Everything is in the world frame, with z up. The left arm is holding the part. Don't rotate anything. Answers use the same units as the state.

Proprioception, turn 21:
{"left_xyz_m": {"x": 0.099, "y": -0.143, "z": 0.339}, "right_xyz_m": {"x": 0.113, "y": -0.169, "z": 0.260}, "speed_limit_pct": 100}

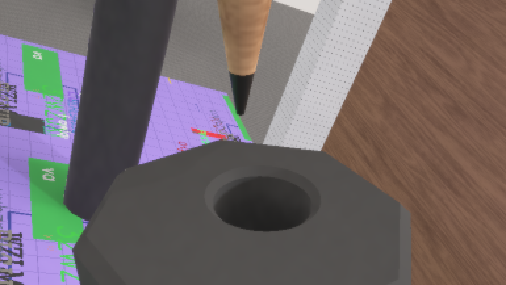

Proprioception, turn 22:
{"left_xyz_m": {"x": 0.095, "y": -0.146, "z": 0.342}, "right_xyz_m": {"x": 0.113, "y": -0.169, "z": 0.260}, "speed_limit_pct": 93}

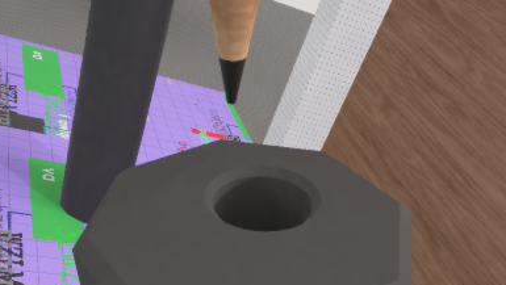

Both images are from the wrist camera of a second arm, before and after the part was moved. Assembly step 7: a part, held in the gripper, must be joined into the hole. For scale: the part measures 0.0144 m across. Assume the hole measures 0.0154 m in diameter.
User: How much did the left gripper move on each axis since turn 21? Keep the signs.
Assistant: {"x": -0.004, "y": -0.003, "z": 0.003}
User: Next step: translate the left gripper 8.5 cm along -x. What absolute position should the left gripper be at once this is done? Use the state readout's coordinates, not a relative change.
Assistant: {"x": 0.010, "y": -0.146, "z": 0.342}
